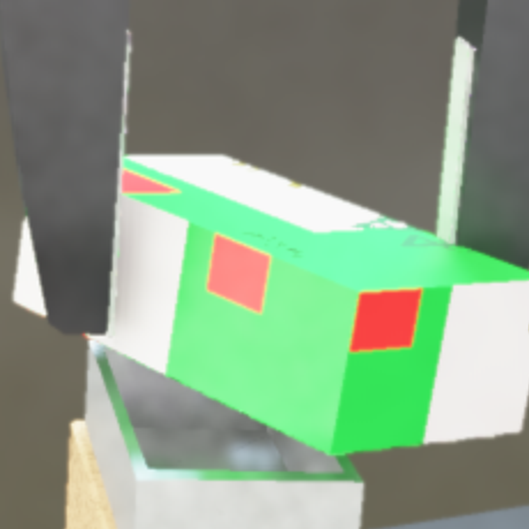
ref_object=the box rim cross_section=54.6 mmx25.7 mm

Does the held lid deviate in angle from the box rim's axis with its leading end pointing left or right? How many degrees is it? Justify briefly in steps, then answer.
Leading end at (257, 365)
10 mm back along its center line: (270, 288)
If it were straight, that would be at (263, 287)
The difference has a component of 6.9 px right
At about 8.13 px/mm, that's 6.9 / 8.13 = 0.8 mm
Its back end leans asin(0.8 / 10) = 5° that way, so its leading end points left
Answer: Left, 5°

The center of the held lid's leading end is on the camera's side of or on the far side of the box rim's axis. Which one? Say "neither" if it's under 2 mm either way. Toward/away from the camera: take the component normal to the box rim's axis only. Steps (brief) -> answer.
Leading end at (257, 365), box rim at (215, 406)
Gap along the axis ≈ 3.8 mm
Pushed straight on, it lands at (255, 394)
Its miss has a component of 14.2 px away from the camera
Scale that way ≈ 2.4 px/mm
Offset = 14.2 / 2.4 = 5.9 mm
Answer: Far side

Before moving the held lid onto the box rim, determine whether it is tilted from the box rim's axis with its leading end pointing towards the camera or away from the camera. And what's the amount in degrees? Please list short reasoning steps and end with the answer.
If it were straight, the held lid would be seen about 74° from end-on
It's seen about 75° from end-on
Its back end leans 75 - 74 = 1° away from the camera, so its leading end points towards the camera
Answer: Towards, 1°

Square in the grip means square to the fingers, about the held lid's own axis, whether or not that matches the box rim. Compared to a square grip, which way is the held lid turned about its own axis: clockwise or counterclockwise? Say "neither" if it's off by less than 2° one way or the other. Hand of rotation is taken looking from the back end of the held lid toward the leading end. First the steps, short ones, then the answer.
Across its leading end, its midline runs from (160, 374) to (348, 357)
Square in the fingers, that would run from (132, 352) to (380, 378)
So it's rolled about 32° counterclockwise
Answer: Counterclockwise

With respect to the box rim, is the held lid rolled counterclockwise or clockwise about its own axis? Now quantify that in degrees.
Counterclockwise, 32°
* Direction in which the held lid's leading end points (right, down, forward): [-0.15, 0.94, 0.30]
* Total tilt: 5°
